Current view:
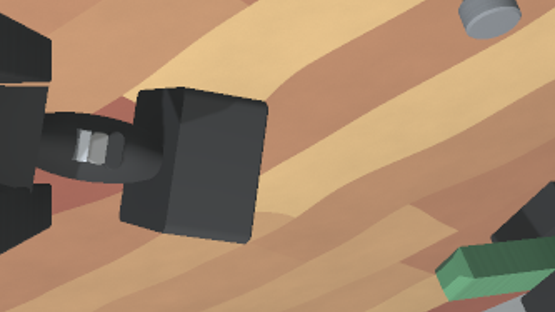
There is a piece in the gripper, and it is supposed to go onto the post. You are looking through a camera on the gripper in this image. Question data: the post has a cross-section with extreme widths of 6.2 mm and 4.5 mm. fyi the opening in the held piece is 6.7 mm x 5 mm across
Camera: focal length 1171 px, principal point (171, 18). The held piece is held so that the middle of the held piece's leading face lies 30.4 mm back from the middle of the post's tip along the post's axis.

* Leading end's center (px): (231, 169)
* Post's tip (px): (447, 274)
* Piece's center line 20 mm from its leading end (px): (66, 144)
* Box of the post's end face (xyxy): [435, 259, 459, 290]
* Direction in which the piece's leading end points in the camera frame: [0.94, 0.18, 0.30]
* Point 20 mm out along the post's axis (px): (315, 291)
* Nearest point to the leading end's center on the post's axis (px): (239, 300)
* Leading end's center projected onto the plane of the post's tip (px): (437, 156)

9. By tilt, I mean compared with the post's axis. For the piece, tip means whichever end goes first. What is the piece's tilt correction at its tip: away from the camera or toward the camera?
The tip needs 6° away from the camera.

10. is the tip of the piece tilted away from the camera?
no

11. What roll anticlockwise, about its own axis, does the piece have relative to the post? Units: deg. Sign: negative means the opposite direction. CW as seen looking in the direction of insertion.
-35

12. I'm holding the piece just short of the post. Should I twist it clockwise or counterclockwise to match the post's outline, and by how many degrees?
Counterclockwise, 35 degrees.

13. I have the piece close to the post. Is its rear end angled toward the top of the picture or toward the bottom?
Top

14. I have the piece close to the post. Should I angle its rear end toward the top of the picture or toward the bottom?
Bottom
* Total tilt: 13 deg
